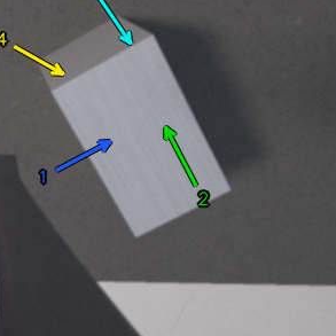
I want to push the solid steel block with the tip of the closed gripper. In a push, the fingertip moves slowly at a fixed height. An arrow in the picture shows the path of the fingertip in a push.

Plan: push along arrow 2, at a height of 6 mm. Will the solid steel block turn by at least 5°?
Yes.
